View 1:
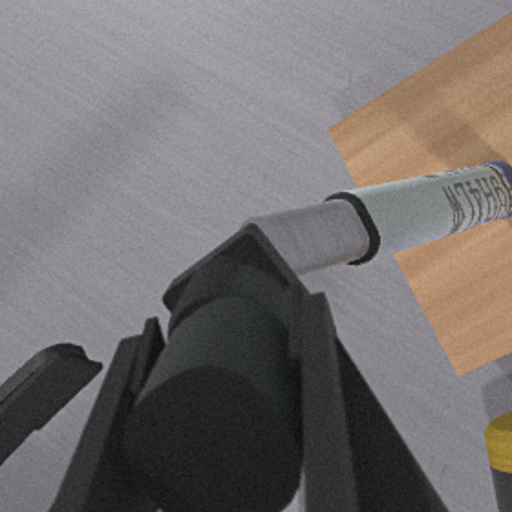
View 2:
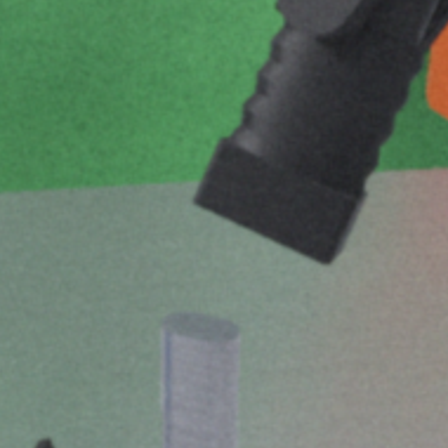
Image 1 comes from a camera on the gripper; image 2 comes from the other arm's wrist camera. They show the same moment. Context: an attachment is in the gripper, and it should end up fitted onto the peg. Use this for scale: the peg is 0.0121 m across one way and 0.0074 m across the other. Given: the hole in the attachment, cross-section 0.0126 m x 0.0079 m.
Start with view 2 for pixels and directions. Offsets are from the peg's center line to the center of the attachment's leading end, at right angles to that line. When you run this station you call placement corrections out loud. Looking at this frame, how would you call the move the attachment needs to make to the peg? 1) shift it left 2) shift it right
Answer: 1
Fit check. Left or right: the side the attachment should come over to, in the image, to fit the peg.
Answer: Left
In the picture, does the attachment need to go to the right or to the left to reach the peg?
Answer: It needs to go to the left.
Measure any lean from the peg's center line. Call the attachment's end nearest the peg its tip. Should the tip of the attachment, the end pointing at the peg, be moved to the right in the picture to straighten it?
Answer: Yes
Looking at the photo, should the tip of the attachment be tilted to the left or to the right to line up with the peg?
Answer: To the right.
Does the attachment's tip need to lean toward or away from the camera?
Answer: It needs to lean away from the camera.
